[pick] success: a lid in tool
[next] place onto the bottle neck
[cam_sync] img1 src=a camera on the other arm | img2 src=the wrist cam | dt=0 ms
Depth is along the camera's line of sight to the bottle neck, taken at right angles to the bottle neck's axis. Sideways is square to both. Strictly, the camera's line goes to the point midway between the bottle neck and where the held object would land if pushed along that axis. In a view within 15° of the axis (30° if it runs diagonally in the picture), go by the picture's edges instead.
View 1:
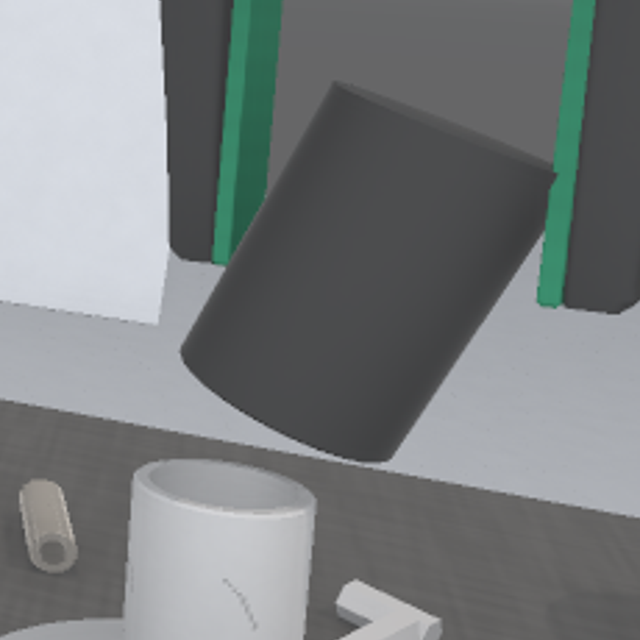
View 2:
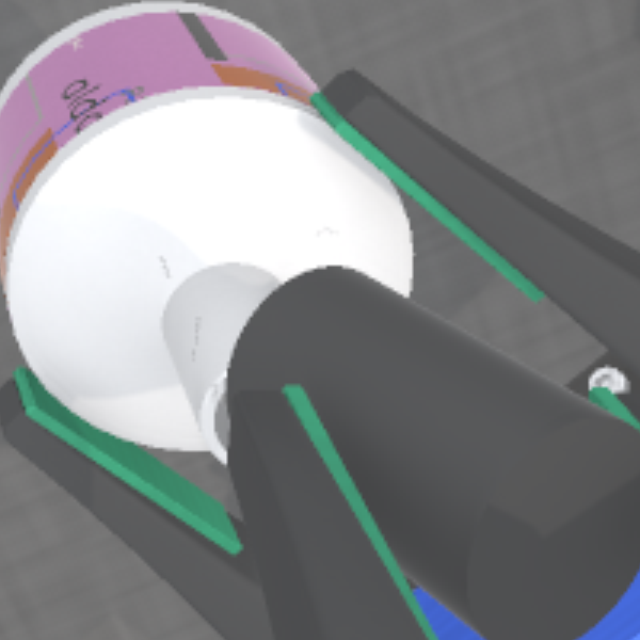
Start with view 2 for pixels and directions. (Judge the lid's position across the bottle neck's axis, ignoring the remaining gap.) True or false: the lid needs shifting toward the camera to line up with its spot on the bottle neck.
False
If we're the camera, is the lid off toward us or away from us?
toward us
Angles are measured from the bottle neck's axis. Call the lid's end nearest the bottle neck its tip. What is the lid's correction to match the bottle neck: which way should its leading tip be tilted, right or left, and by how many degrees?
Right, 22 degrees
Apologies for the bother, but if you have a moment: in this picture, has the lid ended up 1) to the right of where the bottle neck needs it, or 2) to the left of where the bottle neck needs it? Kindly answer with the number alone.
1
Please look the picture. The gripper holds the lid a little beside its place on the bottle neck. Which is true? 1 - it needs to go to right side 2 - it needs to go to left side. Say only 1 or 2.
2
